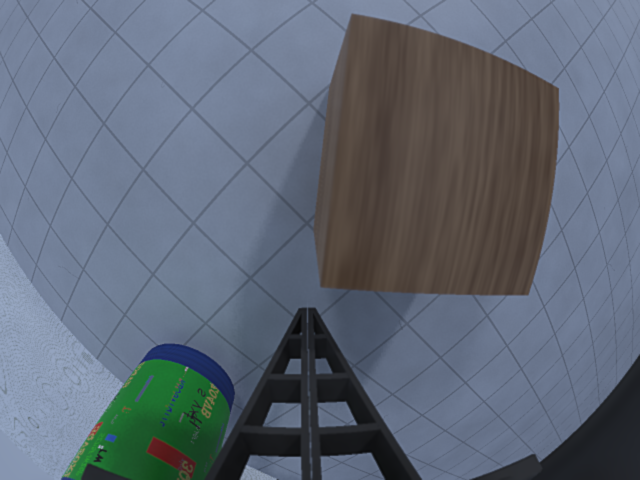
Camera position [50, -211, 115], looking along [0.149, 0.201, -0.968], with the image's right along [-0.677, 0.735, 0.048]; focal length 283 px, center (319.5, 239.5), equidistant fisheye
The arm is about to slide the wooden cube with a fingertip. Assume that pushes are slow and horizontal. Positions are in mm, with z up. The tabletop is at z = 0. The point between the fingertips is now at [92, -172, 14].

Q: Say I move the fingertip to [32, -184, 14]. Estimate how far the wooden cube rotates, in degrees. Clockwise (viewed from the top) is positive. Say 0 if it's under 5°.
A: 0

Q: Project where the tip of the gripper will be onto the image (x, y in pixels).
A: [394, 185]

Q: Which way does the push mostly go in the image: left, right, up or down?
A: up

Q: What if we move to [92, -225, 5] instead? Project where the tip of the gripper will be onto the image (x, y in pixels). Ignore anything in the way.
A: [211, 226]

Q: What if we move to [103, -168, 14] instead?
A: [299, 338]
